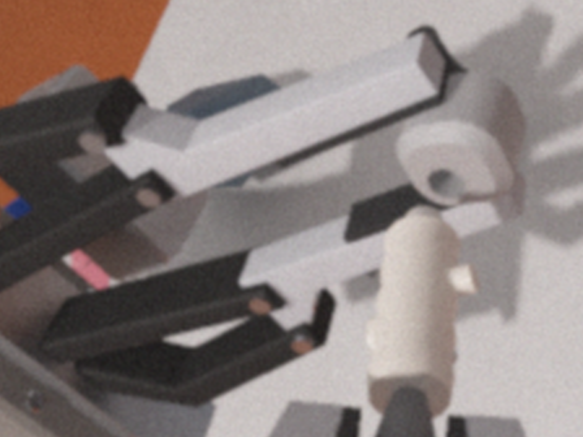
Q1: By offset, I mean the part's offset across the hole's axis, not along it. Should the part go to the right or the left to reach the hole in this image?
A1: The right
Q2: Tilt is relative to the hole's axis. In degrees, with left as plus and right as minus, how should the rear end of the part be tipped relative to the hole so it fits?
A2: +10°
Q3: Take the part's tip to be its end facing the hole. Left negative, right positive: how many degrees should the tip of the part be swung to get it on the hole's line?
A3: 10°
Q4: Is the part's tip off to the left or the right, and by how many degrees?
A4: The left, 10°
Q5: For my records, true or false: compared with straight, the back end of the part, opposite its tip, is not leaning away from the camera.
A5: True
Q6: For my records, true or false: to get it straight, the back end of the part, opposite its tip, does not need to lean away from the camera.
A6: False
